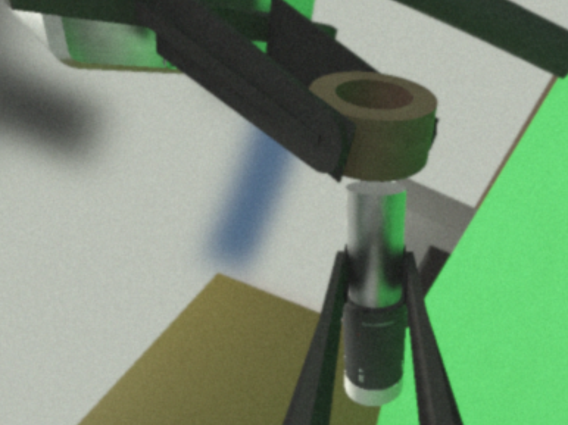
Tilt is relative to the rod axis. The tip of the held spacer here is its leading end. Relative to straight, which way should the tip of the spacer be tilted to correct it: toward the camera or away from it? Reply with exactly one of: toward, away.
toward
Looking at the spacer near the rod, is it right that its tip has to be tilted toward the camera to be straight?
Yes
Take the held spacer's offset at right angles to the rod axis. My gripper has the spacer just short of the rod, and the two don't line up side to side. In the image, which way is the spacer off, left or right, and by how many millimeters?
Left, 1.8 mm
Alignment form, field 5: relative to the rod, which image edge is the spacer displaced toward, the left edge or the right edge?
Left edge
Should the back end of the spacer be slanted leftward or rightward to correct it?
It should be slanted leftward.
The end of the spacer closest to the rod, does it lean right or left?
It leans left.
